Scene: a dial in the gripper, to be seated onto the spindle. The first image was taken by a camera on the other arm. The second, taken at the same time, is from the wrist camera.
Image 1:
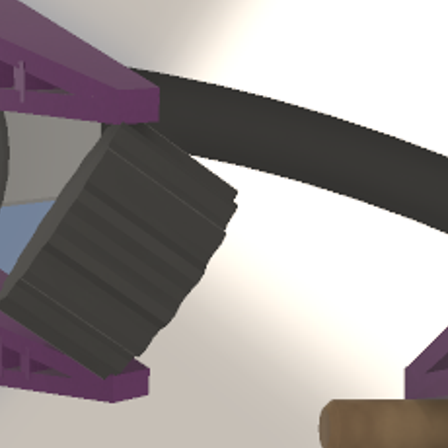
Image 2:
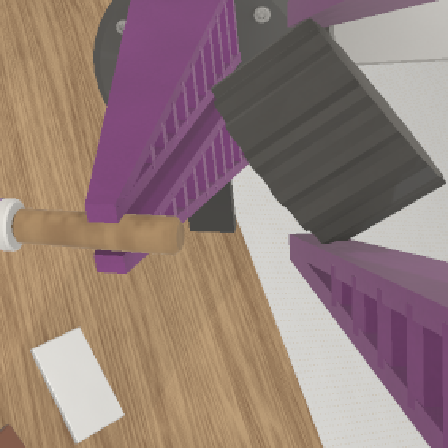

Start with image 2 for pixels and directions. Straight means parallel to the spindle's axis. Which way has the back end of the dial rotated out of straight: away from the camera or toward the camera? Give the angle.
Toward the camera, 5.4°
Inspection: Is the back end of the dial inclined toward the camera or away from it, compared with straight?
The back end is inclined 5.4° toward the camera.
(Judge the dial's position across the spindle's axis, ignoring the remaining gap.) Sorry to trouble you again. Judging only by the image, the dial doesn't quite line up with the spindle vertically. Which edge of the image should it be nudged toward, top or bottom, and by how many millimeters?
Bottom, 14.6 mm
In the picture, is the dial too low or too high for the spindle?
It's too high in the picture.
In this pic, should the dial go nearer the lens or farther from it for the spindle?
Farther
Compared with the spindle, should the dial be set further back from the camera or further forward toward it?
Further back
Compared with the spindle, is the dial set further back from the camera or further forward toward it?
Further forward
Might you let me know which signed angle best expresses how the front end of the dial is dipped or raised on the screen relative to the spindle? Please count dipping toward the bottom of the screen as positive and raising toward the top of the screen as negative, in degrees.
+34.7°
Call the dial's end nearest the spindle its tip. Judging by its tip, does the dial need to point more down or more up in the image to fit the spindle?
up
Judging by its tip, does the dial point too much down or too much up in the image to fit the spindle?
down
